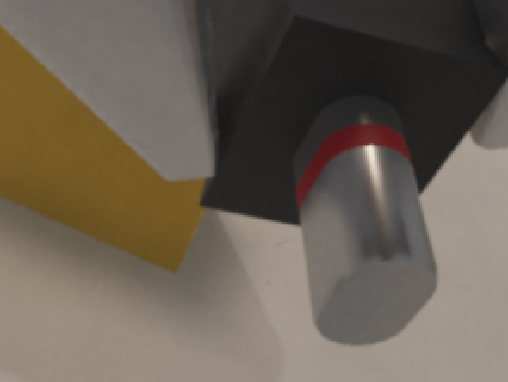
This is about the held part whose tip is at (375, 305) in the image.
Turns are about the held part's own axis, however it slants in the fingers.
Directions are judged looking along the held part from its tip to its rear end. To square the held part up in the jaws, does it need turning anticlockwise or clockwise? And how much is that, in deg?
Anticlockwise, 22°
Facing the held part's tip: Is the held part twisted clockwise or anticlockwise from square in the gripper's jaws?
Clockwise
